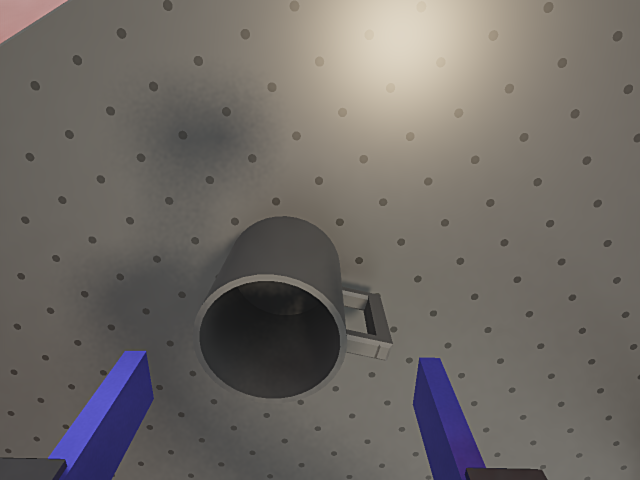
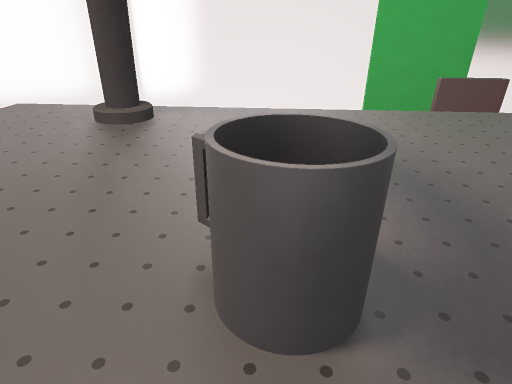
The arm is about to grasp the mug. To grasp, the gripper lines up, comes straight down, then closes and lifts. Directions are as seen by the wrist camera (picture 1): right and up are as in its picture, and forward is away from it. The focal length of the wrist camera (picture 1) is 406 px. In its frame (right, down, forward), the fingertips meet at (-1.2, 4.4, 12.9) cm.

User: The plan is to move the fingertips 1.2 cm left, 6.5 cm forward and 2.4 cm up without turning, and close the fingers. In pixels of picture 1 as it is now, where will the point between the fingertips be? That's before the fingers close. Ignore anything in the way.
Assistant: (271, 280)

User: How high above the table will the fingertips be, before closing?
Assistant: 9.4 cm

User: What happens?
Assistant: The fingers miss it, and close on air.

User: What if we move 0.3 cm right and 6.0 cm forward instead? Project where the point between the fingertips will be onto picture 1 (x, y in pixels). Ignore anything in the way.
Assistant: (301, 333)

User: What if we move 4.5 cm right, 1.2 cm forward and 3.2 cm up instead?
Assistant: (415, 273)
